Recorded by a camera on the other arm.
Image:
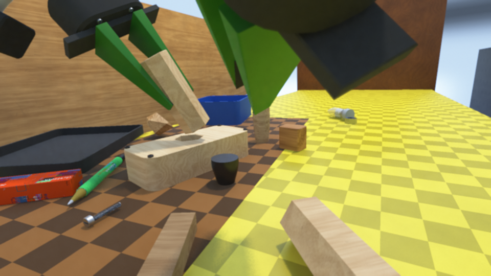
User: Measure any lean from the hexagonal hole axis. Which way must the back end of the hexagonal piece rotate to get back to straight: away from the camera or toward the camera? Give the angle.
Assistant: Away from the camera, 4°
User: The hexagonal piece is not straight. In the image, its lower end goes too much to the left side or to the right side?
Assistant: right
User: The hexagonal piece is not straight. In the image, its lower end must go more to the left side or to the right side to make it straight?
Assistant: left
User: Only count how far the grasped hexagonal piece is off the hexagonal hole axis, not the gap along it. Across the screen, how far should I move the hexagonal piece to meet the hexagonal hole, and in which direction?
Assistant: 10.6 mm to the left
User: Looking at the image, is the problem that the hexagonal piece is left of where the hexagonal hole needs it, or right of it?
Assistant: It's right of it.
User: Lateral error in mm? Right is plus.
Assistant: 10.6 mm
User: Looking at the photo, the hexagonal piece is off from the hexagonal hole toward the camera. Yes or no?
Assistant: Yes
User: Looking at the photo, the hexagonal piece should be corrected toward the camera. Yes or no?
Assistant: No
